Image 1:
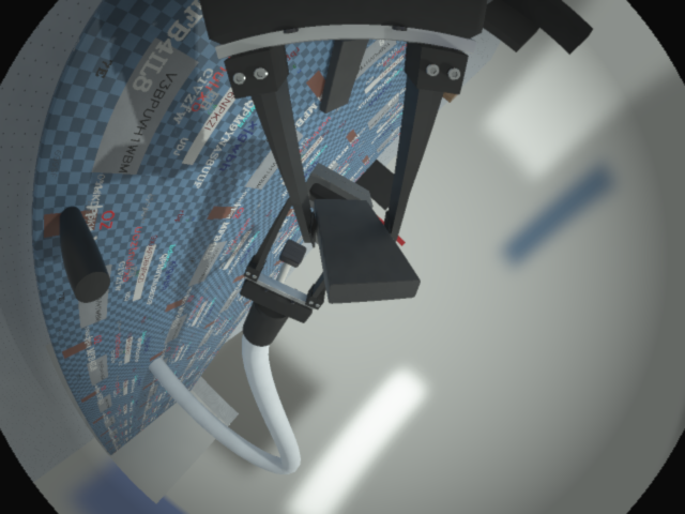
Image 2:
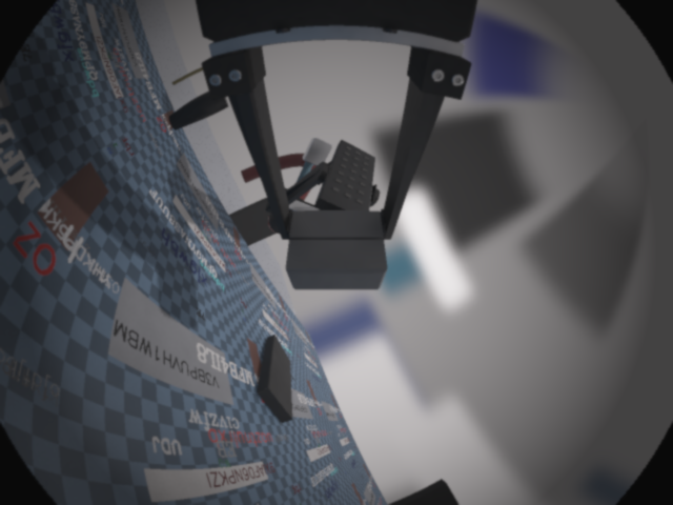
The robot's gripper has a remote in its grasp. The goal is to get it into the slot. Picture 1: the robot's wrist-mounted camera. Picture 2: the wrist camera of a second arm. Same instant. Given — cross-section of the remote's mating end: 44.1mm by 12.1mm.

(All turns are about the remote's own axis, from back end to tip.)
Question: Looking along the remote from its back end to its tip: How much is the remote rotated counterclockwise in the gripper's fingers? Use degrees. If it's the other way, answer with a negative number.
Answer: -7
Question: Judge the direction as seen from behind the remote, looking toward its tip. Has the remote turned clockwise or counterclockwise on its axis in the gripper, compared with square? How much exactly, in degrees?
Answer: clockwise, 7 degrees
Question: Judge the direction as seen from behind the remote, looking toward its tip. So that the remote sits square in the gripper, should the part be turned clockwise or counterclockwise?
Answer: counterclockwise
